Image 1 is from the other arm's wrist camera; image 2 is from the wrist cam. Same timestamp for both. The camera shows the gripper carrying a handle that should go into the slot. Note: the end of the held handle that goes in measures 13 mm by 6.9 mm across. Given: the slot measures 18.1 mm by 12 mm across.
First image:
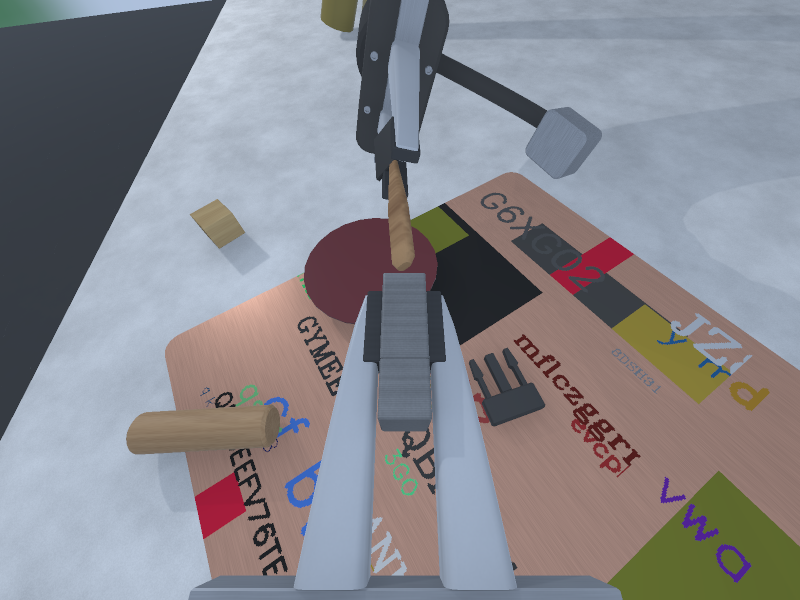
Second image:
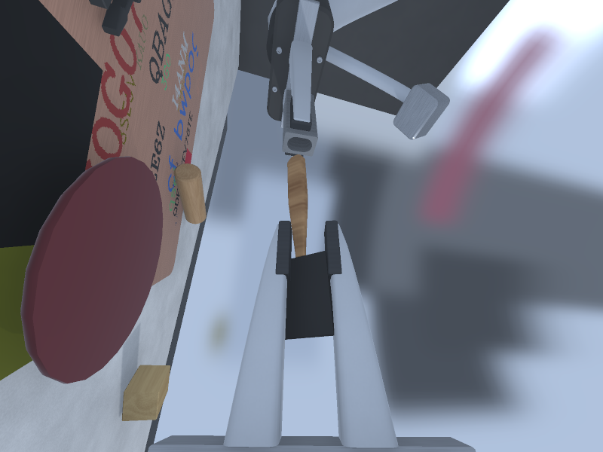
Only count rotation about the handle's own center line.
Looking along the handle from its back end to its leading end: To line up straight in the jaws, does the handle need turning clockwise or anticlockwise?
clockwise

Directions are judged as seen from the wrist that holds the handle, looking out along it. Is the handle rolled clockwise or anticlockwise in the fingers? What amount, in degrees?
anticlockwise, 27 degrees
